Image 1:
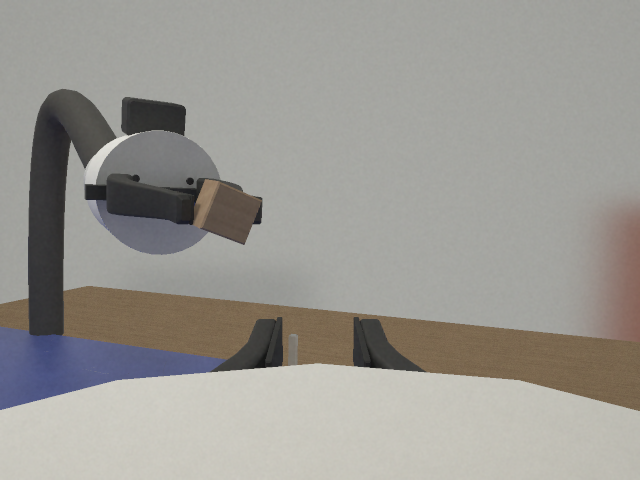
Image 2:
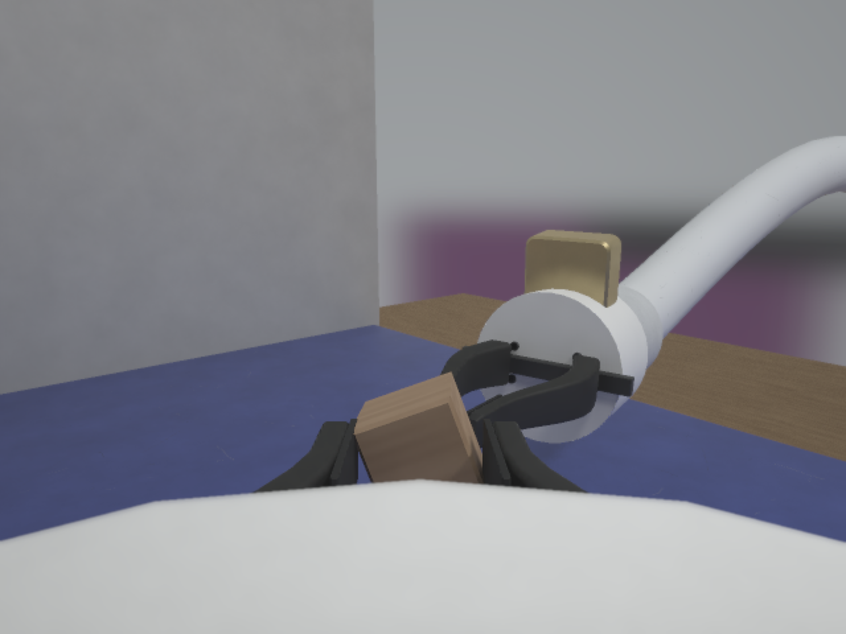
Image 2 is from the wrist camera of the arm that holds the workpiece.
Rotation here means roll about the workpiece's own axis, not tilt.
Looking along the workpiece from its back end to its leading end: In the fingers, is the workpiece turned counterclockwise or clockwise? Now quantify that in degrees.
21 degrees counterclockwise
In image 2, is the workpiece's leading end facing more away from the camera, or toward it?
away
